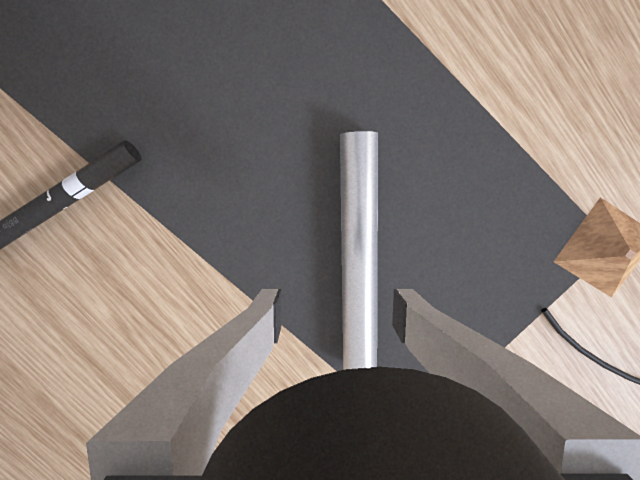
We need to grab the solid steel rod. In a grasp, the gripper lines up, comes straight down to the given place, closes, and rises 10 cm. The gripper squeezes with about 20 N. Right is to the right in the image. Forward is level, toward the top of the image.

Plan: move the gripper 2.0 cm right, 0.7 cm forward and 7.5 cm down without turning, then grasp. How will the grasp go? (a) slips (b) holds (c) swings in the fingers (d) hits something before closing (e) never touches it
a

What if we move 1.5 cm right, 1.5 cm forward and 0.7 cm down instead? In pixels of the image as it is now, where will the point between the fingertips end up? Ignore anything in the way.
[366, 273]

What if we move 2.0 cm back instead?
[336, 345]

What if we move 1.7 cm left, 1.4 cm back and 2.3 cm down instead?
[304, 316]
